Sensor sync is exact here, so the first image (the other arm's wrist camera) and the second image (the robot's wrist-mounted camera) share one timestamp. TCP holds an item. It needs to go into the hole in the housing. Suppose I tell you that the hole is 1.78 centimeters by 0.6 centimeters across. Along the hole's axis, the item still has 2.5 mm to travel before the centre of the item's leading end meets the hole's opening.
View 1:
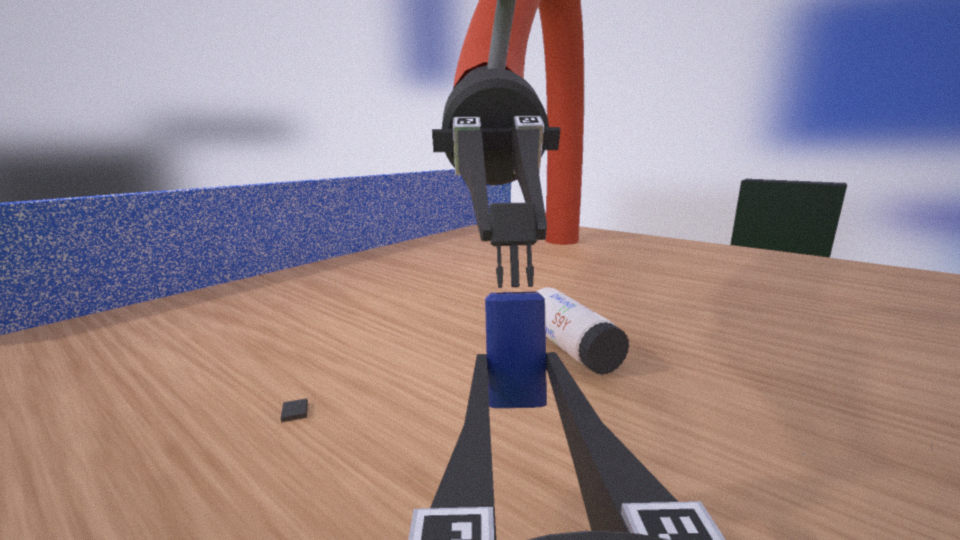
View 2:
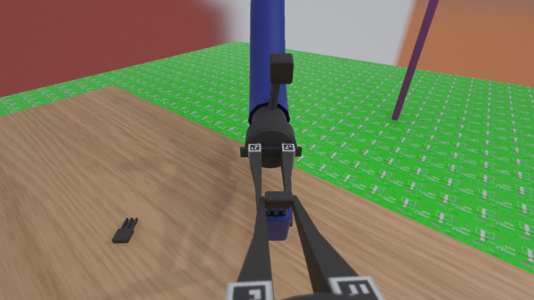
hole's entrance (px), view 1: (515, 292)
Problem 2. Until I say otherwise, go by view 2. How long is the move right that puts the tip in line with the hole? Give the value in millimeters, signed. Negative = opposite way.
0
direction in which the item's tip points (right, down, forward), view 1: [0.03, 1.00, -0.09]
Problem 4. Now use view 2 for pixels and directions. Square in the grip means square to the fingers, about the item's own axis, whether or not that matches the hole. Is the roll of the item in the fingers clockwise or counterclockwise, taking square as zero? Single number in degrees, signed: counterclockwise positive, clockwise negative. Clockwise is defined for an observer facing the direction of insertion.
-1
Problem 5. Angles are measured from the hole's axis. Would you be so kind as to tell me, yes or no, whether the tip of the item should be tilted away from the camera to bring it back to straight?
No
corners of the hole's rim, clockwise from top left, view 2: (265, 210), (285, 210), (285, 216), (266, 216)
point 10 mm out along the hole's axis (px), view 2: (276, 208)
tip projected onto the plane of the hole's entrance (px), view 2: (276, 213)
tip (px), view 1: (515, 287)
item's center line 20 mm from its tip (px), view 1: (513, 243)
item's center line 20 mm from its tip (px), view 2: (277, 204)
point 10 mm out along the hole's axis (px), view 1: (515, 270)
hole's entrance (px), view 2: (275, 213)
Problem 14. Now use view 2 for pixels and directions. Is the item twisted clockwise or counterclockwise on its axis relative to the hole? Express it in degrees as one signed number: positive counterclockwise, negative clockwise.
0
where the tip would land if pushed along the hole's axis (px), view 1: (515, 292)
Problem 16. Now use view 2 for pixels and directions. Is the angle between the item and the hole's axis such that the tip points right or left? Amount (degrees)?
1° left
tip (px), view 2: (276, 211)
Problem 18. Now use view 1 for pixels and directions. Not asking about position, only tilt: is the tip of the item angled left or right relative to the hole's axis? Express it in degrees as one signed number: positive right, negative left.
1
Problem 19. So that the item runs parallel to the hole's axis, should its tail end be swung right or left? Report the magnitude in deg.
1° right
